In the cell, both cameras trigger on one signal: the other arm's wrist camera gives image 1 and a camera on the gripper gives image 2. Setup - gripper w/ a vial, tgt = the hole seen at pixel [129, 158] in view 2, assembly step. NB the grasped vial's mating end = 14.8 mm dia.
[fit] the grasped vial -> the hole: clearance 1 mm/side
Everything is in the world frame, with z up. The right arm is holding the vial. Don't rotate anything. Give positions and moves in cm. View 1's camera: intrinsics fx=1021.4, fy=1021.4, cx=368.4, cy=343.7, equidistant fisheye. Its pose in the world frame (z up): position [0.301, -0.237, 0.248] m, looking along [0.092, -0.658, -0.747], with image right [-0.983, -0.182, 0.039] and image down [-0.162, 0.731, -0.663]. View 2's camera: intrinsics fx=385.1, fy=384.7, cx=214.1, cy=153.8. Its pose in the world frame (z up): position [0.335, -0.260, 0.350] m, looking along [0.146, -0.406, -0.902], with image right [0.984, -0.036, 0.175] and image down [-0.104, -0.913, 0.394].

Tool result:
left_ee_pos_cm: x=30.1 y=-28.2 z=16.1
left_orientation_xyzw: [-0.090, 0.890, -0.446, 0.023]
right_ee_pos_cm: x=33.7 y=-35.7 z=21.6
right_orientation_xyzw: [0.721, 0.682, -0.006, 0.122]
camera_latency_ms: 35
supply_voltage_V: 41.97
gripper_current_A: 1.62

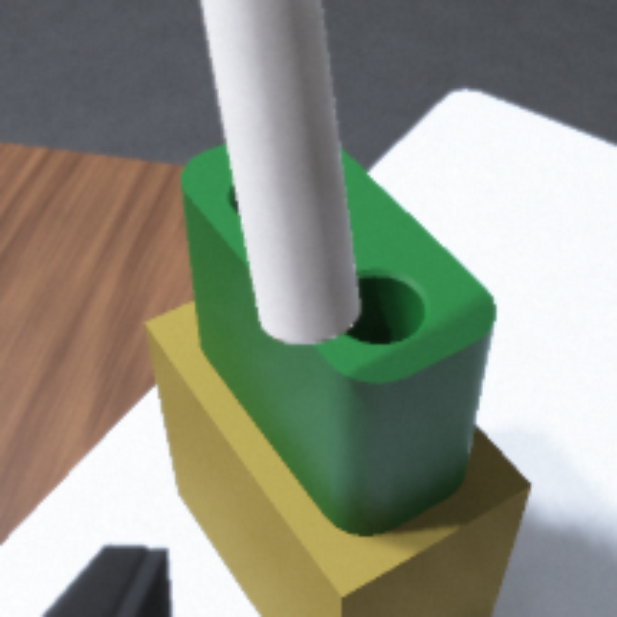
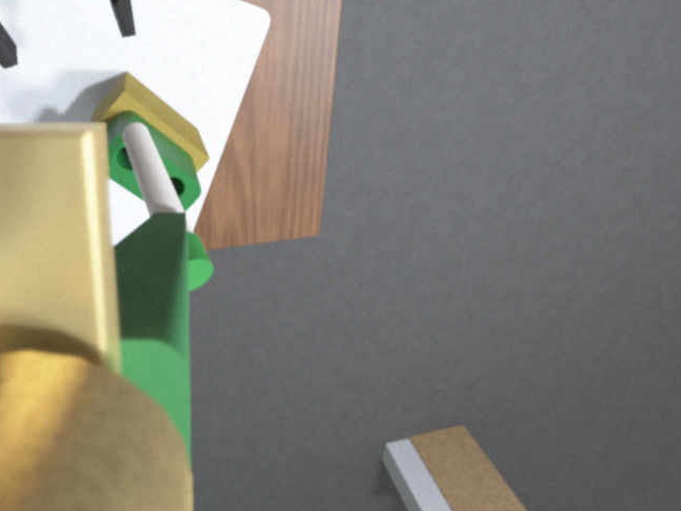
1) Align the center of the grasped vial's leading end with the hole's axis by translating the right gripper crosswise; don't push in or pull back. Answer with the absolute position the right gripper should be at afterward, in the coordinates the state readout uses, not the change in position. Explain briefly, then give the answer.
Now at x=33.7 y=-35.7 z=21.6
Move by x=-0.7 y=-2.5 z=0.0
x: 33.7 - 0.7 = 33.0
y: -35.7 - 2.5 = -38.2
z: 21.6 + 0.0 = 21.6
=> x=33.0 y=-38.2 z=21.6
